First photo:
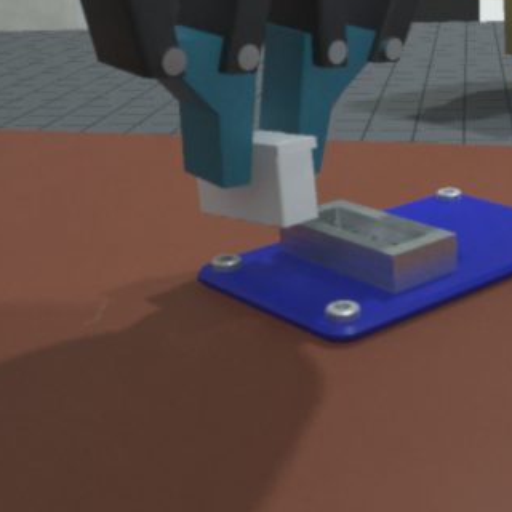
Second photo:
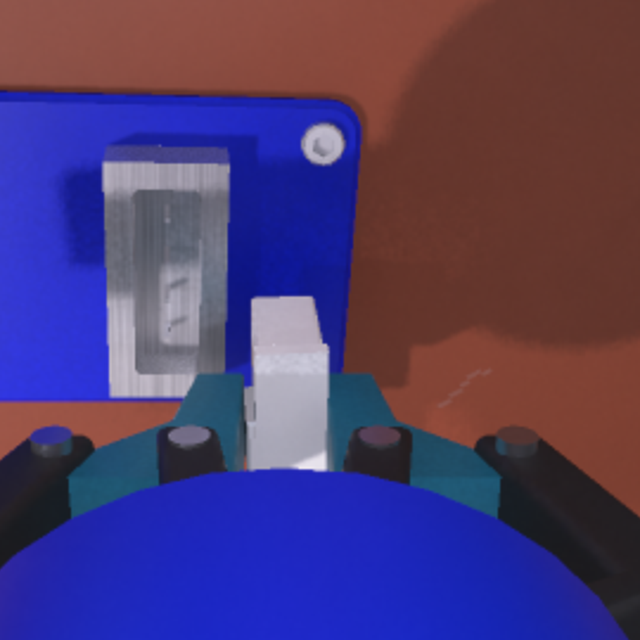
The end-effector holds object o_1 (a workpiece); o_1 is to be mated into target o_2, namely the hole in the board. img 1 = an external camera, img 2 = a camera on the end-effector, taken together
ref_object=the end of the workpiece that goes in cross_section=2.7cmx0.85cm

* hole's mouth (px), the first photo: (364, 225)
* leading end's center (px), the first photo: (257, 215)
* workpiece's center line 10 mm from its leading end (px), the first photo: (252, 164)
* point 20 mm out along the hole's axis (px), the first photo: (360, 125)
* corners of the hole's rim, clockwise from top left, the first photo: (303, 216), (338, 206), (429, 234), (394, 246)
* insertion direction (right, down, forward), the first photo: [0.02, 0.98, 0.22]
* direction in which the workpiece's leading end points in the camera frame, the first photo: [0.08, 0.98, 0.16]
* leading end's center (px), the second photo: (282, 379)
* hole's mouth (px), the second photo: (166, 286)
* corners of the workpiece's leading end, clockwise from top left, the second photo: (250, 296), (314, 294), (311, 454), (253, 457)
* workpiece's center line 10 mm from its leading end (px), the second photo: (287, 421)
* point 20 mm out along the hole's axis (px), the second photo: (164, 355)
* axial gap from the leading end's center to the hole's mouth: 3.2 mm
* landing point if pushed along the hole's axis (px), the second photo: (280, 368)
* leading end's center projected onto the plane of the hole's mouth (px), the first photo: (258, 230)

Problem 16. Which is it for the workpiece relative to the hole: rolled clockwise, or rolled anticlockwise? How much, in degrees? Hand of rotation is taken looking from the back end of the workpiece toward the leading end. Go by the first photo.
3° anticlockwise

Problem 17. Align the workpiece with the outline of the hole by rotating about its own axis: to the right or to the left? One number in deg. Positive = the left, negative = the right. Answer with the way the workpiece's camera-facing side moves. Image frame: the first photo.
3

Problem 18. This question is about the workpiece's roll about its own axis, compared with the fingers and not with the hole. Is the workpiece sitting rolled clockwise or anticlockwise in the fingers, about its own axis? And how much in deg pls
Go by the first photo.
0°

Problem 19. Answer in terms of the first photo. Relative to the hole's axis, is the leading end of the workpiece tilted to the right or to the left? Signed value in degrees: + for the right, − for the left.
3

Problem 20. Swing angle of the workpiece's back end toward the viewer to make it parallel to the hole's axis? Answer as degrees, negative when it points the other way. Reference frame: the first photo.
4

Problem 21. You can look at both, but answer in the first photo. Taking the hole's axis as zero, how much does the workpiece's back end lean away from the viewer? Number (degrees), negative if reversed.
4
